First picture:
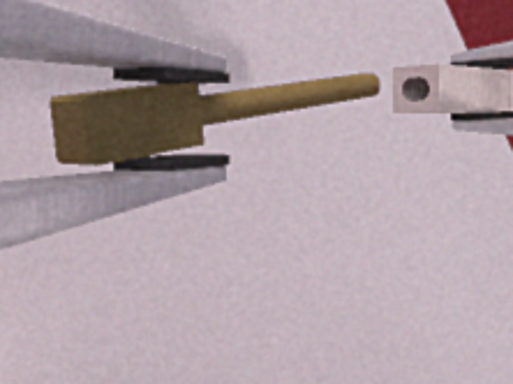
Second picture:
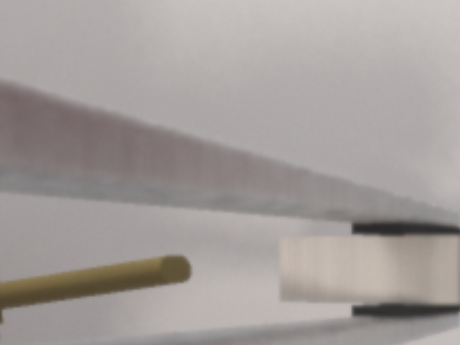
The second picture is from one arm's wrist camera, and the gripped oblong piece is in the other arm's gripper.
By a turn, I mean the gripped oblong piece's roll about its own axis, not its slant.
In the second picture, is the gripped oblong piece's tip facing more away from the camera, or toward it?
Toward
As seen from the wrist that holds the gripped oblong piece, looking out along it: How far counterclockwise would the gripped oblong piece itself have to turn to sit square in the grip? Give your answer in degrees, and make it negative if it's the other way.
0
